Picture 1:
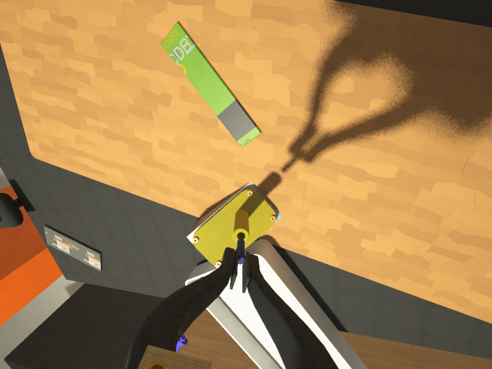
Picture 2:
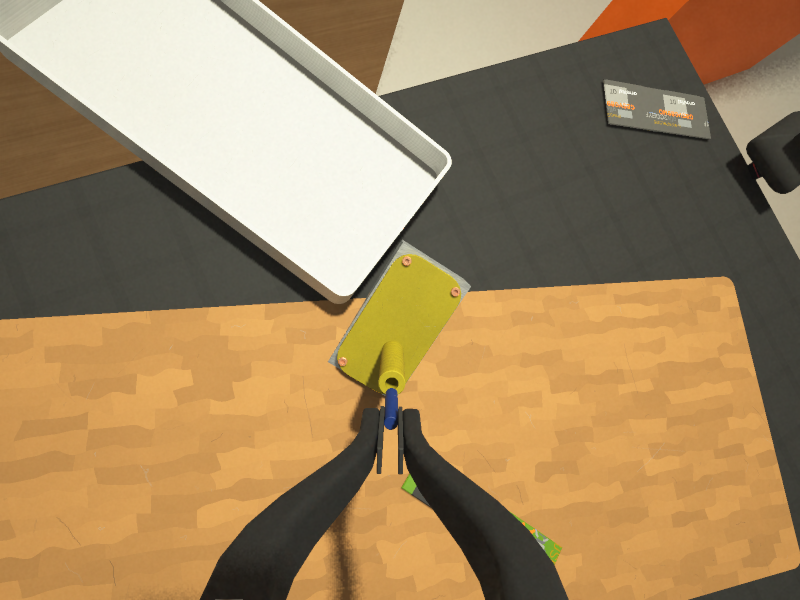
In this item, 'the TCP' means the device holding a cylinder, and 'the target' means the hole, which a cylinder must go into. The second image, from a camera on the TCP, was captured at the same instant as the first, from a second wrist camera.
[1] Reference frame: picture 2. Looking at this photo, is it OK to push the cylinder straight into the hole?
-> Yes. It's lined up and straight, so push it straight in.
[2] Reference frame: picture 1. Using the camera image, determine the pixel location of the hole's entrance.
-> (241, 236)
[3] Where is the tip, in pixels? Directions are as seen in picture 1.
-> (240, 242)
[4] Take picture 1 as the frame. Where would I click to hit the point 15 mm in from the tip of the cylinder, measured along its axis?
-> (240, 251)
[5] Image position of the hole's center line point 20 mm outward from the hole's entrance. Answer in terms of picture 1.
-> (240, 247)
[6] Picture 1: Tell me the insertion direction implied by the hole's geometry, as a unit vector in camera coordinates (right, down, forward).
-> [-0.01, -0.19, 0.98]
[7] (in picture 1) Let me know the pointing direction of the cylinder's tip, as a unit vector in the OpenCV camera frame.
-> [-0.01, -0.19, 0.98]
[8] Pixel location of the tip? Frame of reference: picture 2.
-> (391, 393)
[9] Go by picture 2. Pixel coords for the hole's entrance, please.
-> (391, 383)
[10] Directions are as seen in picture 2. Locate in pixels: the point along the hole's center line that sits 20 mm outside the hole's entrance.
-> (391, 402)
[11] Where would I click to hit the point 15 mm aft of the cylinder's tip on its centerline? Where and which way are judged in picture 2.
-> (391, 408)
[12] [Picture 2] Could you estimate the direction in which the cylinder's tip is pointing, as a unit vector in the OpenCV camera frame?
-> [-0.01, -0.19, 0.98]
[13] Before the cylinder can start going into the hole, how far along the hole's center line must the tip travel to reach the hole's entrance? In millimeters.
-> 11 mm
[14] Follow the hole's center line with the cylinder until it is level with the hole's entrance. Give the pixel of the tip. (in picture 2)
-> (391, 383)
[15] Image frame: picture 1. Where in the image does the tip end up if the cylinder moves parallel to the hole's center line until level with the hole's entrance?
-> (241, 236)
